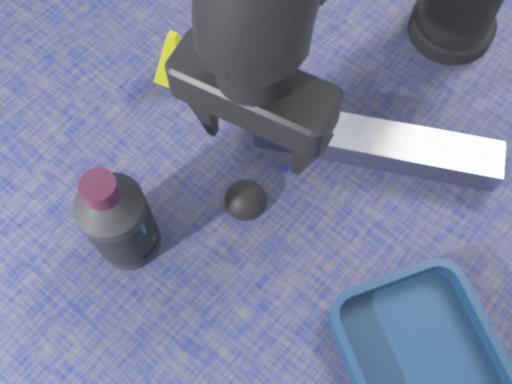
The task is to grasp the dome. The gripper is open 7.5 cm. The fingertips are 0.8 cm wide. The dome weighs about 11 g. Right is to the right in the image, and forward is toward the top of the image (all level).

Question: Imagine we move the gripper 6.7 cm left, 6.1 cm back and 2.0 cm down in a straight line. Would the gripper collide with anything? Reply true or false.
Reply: true
